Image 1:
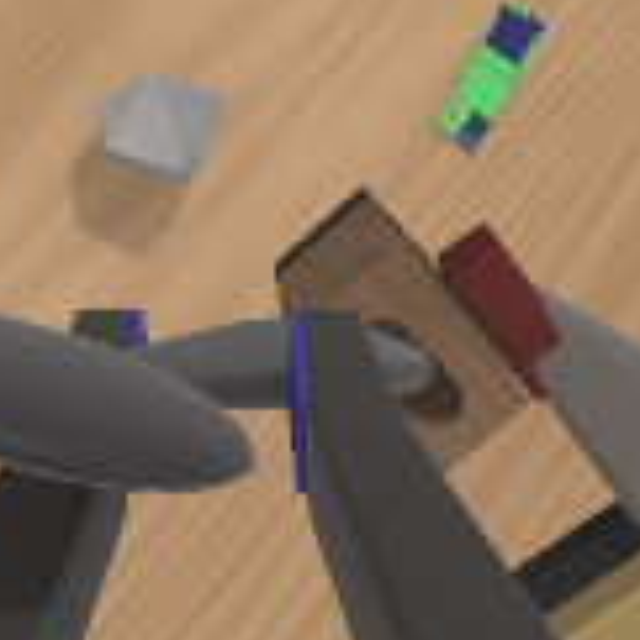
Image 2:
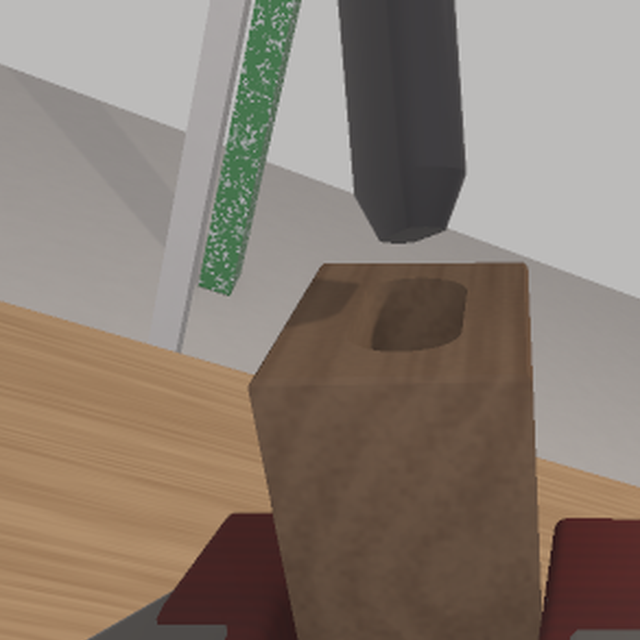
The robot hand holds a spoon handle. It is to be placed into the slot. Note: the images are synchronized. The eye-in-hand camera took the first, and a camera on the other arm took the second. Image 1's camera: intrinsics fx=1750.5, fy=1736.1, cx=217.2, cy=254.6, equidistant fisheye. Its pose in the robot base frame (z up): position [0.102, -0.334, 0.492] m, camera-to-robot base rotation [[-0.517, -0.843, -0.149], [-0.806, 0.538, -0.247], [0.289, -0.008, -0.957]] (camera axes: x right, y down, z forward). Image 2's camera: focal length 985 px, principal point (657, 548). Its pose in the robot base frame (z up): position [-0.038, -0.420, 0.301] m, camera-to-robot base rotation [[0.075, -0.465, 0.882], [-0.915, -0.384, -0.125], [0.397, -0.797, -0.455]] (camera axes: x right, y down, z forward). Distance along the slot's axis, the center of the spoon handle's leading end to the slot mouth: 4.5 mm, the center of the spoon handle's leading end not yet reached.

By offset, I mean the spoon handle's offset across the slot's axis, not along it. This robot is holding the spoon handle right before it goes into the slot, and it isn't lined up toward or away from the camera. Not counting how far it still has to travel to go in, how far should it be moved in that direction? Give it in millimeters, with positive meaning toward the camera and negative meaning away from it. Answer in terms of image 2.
+6.2 mm
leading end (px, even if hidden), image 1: (382, 353)
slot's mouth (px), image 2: (411, 311)
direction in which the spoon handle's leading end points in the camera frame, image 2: [0.04, 0.99, 0.17]
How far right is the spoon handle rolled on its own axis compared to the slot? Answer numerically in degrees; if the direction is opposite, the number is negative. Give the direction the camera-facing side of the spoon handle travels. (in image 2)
27
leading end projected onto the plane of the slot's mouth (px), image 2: (416, 288)
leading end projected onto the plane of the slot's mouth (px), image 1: (378, 343)
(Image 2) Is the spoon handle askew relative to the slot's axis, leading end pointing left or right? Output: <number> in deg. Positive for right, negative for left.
-1
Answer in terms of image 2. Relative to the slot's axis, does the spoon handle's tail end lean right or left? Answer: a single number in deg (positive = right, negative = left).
1
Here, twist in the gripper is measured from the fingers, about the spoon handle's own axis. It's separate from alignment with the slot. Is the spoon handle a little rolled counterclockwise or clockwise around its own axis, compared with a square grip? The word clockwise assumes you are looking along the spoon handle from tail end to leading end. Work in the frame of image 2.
clockwise
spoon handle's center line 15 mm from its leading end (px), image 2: (397, 44)
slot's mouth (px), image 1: (409, 375)
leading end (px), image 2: (411, 235)
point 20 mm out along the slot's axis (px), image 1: (426, 423)
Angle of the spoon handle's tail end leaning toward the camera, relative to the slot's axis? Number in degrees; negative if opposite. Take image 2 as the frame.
-22
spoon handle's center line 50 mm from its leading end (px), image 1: (299, 362)
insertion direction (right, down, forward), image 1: [0.00, -0.24, 0.97]
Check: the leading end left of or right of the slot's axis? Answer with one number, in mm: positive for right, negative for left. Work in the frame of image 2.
0.7
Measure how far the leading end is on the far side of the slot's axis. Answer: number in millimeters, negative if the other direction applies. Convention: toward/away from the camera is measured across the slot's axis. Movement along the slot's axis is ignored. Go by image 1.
-5.7
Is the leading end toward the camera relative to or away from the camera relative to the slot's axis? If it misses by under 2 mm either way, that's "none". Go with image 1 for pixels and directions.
toward
